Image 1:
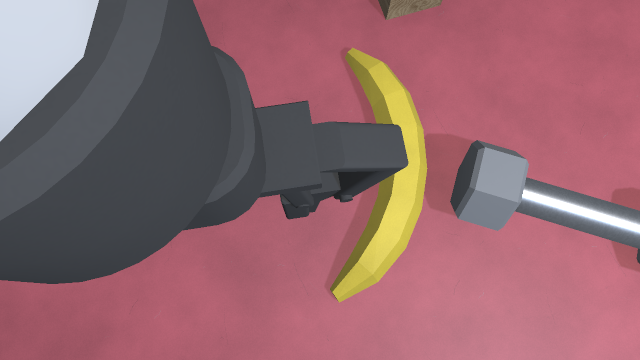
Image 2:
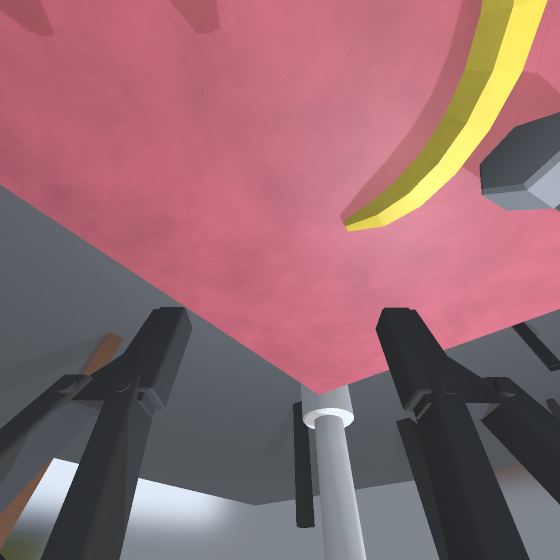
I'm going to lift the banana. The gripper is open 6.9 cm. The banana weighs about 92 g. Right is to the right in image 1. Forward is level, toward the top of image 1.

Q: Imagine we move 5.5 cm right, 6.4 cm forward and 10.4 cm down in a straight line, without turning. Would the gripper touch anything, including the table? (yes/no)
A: no
